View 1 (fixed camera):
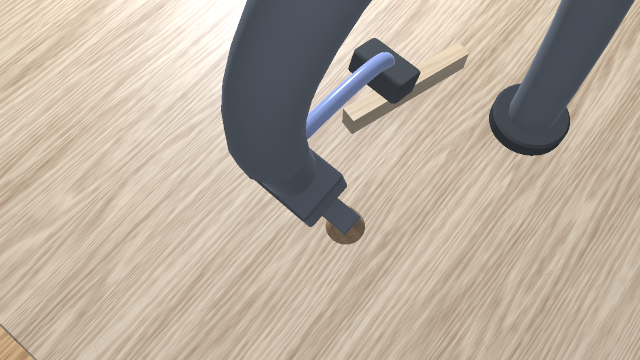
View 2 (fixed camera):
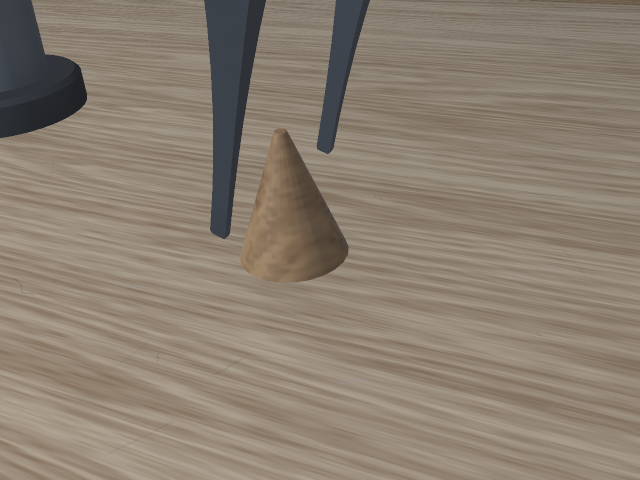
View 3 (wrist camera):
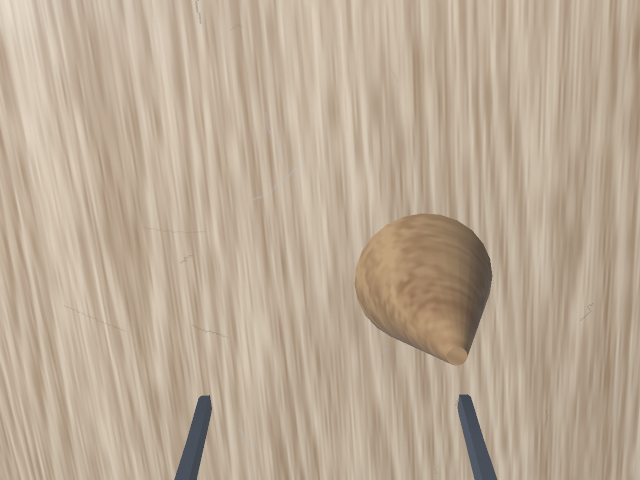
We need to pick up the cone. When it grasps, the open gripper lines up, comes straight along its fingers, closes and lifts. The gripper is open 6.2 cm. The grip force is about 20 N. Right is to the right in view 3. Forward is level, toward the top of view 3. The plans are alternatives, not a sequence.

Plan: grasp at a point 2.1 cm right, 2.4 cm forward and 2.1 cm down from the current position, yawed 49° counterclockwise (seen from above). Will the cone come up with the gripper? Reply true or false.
false

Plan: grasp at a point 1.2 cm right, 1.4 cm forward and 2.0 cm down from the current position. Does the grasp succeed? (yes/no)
yes

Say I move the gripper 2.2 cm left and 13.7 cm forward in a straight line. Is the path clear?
No

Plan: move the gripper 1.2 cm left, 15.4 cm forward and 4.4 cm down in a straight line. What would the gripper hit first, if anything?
The cone

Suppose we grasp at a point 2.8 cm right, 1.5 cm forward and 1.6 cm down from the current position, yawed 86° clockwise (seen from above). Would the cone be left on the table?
No.

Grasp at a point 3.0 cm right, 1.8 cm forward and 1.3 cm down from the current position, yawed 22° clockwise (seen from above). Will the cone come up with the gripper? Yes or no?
Yes

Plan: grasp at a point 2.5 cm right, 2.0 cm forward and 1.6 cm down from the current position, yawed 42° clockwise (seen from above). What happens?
It's held firmly, and lifts cleanly.

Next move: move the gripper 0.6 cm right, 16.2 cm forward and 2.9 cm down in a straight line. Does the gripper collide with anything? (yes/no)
yes

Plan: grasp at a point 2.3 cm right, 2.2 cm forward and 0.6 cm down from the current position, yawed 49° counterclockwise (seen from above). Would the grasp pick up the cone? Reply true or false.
false

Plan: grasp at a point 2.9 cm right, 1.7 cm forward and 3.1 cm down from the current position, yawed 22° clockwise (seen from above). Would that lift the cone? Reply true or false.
true
